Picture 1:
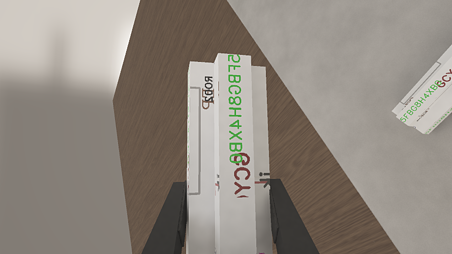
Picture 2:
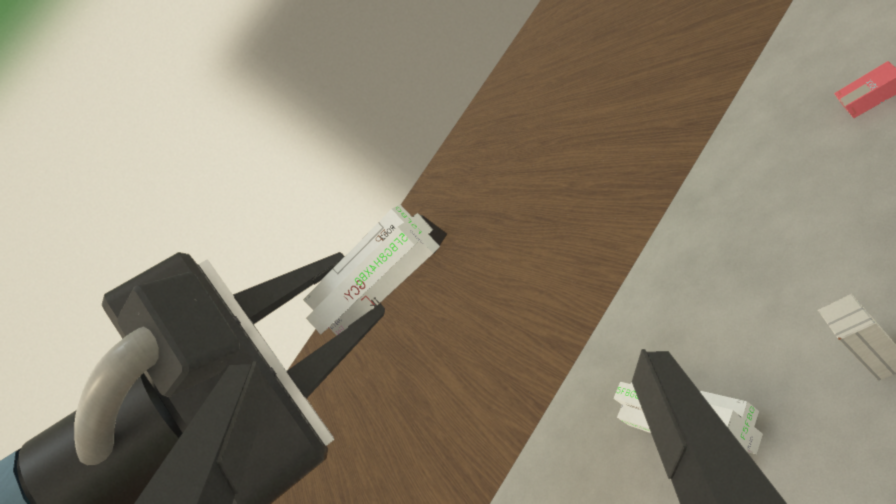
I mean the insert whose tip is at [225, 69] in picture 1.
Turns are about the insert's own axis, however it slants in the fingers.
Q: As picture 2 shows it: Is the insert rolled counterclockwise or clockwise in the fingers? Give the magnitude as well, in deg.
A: 12° counterclockwise
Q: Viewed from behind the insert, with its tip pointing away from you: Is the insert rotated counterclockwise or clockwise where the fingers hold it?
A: Clockwise
